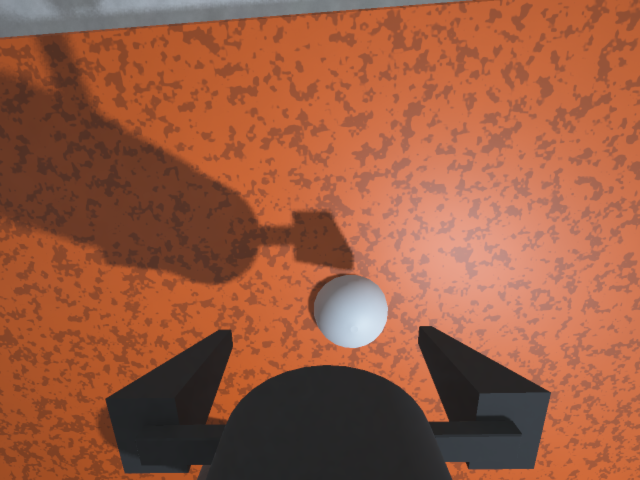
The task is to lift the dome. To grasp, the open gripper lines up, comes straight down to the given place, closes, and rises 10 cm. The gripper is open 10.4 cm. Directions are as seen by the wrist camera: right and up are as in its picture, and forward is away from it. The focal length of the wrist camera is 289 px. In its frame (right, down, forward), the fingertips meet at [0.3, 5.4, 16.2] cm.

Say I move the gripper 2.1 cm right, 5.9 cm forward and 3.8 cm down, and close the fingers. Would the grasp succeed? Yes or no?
No

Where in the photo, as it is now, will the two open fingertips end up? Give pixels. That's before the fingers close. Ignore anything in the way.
[282, 361] and [419, 359]

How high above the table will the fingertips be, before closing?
1.8 cm
